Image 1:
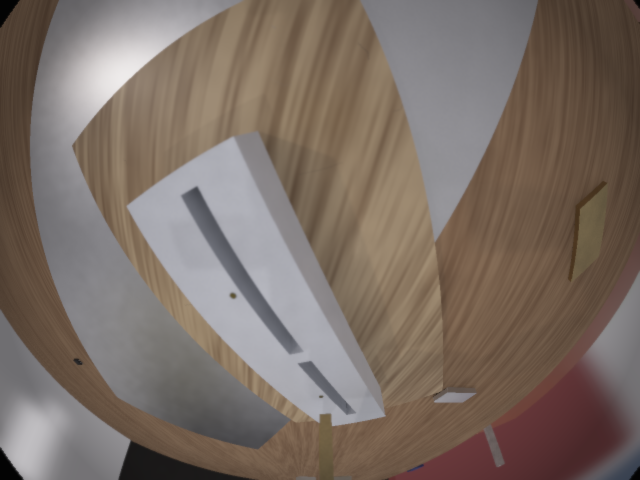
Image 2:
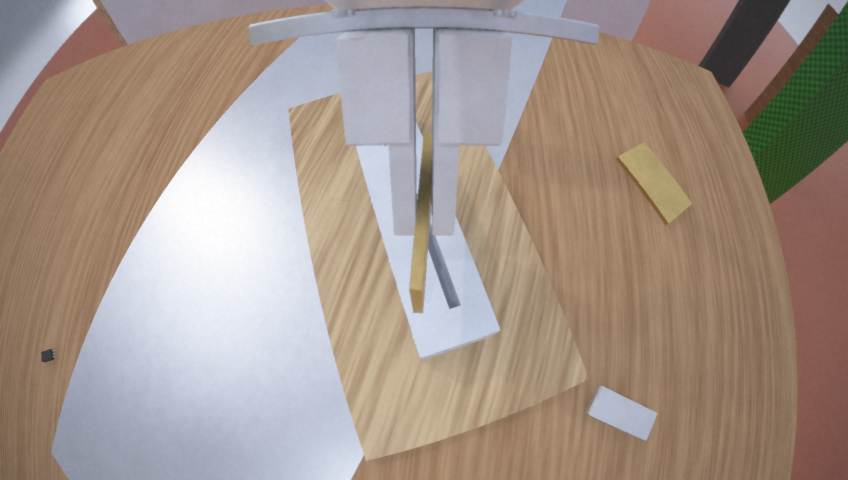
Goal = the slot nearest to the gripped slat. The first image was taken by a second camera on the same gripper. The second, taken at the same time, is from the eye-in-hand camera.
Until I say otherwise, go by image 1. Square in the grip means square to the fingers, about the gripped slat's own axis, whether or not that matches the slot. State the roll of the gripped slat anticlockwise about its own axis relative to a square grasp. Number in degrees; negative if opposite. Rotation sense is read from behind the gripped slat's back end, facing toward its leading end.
-4
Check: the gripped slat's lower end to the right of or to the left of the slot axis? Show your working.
Leading end at (323, 435), slot at (332, 394)
Gap along the axis ≈ 18.5 mm
Pushed straight in, it lands at (323, 399)
Its miss has a component of 9.7 px to the left
Scale that way ≈ 2.21 px/mm
Offset = 9.7 / 2.21 = 4.4 mm
Final answer: Left
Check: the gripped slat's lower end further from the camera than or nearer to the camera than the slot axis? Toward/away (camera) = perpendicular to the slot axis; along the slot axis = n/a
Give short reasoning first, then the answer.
Image 1: leading end at (323, 435), slot at (332, 394)
Image 2: leading end at (423, 243), slot at (433, 247)
Let g be the gap along the axis, d the offset away from image 1's camera, and s the offset to the right in image 1
s ≈ -4.4 mm
In image 1 it looks 19.2 mm out along the axis: 0.91 g + 0.42 d + 0.01 s = 19.2
In image 2 it looks 1.4 mm out along the axis: 0.37 g - 0.93 d + 0.04 s = 1.4
Solving: g = 18.5 mm, d = 5.7 mm
Final answer: Further
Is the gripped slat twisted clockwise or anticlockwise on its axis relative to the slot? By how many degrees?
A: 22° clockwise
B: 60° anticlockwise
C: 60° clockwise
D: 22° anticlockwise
A
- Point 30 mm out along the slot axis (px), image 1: (335, 456)
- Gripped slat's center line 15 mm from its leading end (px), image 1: (324, 467)
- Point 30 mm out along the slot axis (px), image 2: (435, 219)
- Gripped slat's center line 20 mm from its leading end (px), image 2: (423, 222)
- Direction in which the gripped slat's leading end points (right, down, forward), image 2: [0.01, 0.39, 0.92]
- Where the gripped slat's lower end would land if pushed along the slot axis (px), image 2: (423, 258)
